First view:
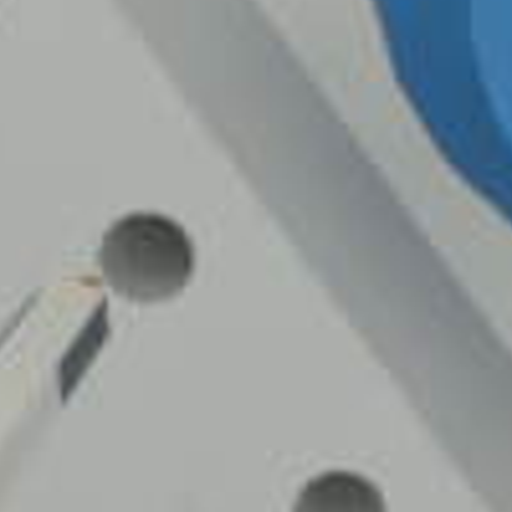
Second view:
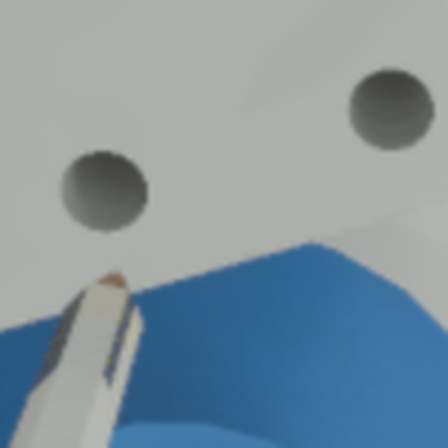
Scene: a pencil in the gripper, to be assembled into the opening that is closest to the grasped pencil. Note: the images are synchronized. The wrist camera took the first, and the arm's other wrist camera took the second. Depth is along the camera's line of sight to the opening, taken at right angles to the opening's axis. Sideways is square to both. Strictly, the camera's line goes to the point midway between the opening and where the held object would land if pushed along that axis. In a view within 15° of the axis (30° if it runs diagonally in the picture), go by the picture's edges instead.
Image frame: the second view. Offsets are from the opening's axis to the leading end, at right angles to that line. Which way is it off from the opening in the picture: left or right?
Right
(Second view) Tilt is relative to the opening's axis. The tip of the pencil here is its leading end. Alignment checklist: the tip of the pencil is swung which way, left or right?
left
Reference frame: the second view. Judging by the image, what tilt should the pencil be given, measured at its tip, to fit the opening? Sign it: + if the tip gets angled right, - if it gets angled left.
3°
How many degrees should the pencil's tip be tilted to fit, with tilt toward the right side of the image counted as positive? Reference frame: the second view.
3°
